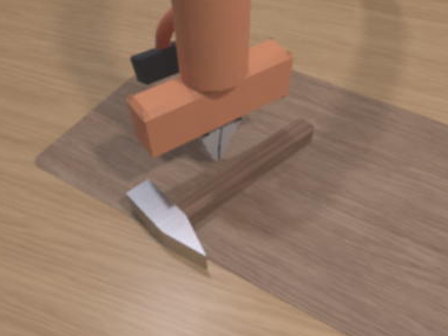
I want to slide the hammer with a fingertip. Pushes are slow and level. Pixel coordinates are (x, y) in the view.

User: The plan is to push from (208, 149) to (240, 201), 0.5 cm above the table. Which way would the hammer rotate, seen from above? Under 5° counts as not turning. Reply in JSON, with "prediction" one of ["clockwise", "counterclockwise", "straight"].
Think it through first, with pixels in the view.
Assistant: In the view, it goes mostly down.
The center of mass is at (174, 214). Projected to the push's height, it's at (175, 218).
The push's line passes right of the center of mass.
Pushing down, right of the center of mass, turns it clockwise.
Answer: {"prediction": "clockwise"}
